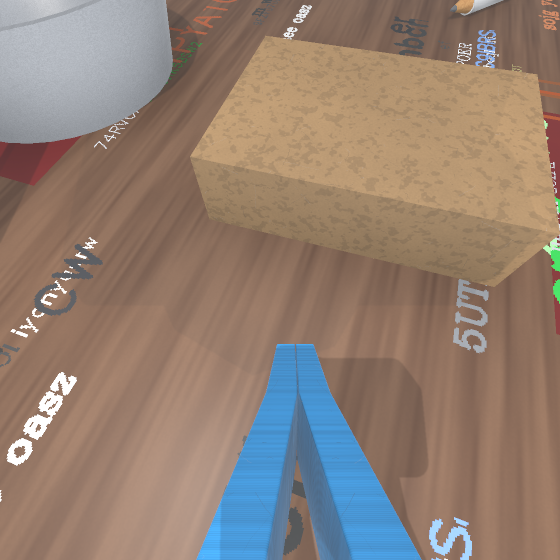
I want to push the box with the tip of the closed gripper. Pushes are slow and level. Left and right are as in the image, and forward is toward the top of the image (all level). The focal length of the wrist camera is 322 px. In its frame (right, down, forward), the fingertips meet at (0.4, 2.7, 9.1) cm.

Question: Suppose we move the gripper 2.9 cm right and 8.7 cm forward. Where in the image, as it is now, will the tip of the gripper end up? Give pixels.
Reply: (361, 159)

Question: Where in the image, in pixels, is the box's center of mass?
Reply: (368, 148)

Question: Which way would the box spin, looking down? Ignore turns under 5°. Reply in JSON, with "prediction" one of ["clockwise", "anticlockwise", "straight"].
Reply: {"prediction": "straight"}
